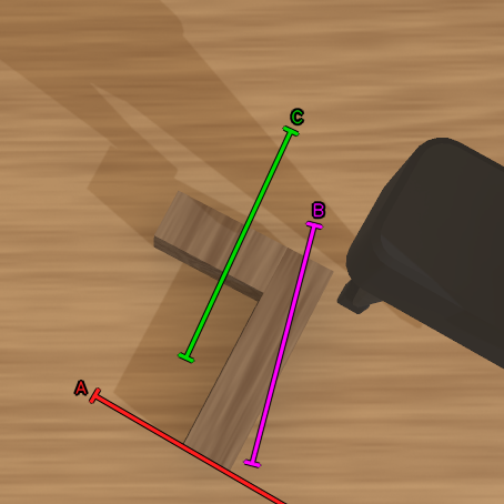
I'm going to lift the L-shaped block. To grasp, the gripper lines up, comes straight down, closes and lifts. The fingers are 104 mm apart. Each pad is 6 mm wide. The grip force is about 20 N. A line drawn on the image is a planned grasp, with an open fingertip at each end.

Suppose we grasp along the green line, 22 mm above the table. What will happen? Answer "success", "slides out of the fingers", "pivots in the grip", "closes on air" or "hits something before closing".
success
